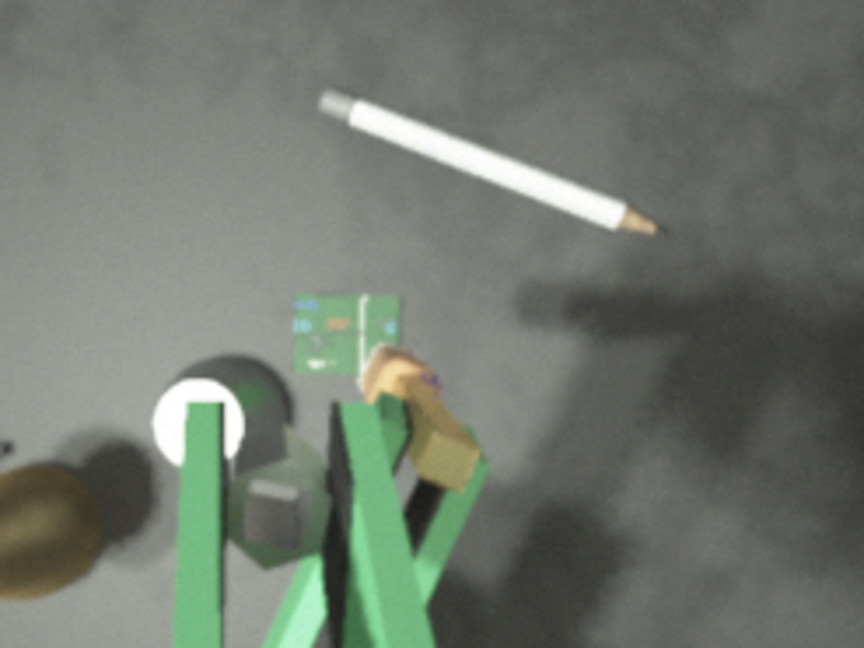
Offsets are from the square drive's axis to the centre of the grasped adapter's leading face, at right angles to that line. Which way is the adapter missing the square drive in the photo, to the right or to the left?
It's missing it to the left.

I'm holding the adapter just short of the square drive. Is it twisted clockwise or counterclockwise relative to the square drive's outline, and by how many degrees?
Counterclockwise, 12 degrees.

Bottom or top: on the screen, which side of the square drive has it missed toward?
bottom

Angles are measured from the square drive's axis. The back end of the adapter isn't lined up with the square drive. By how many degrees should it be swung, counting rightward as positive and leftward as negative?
-2°
